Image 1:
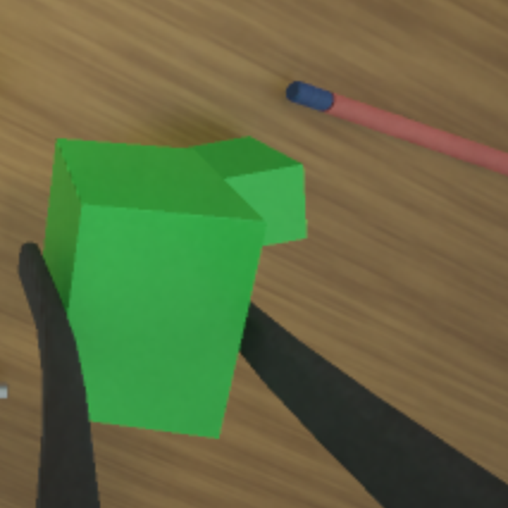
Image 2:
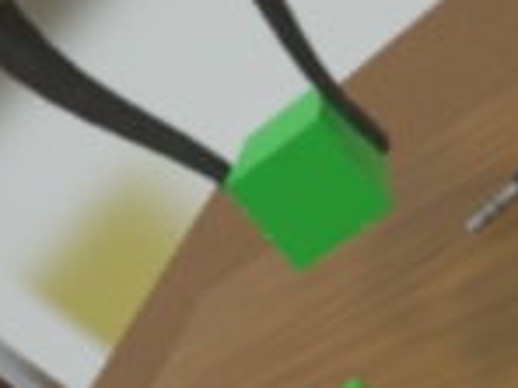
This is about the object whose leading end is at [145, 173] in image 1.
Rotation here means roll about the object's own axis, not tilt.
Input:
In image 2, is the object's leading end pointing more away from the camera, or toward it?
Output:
Toward
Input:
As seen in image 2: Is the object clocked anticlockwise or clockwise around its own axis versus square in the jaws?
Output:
Clockwise
